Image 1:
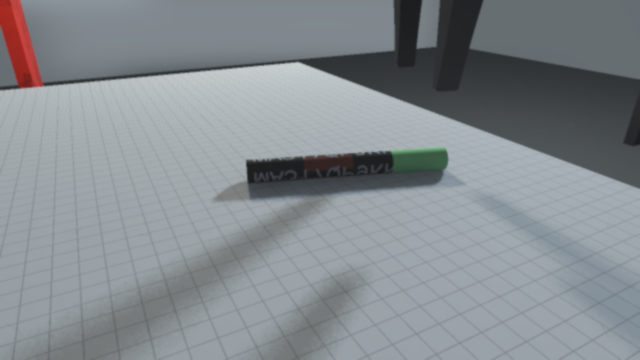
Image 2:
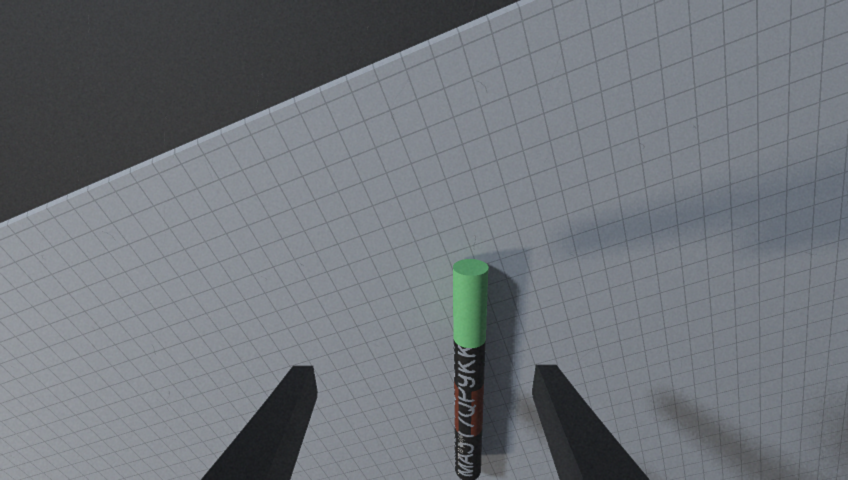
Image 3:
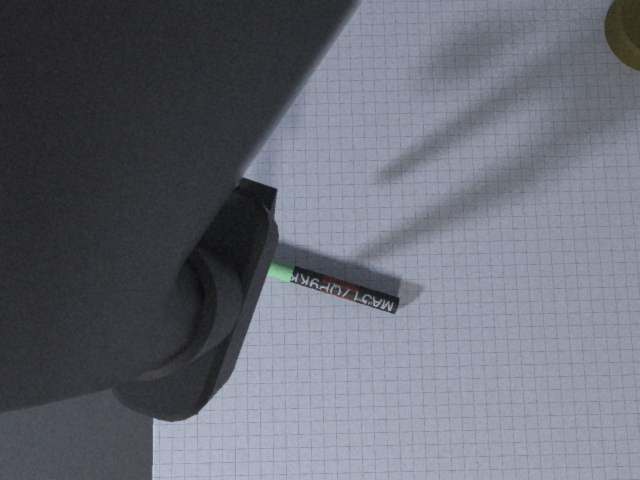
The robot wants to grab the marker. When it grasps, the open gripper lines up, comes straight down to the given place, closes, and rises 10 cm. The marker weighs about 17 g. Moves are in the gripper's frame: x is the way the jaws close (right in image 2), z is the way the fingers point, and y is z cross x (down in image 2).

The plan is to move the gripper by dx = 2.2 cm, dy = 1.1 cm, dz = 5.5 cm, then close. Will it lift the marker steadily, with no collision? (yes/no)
yes
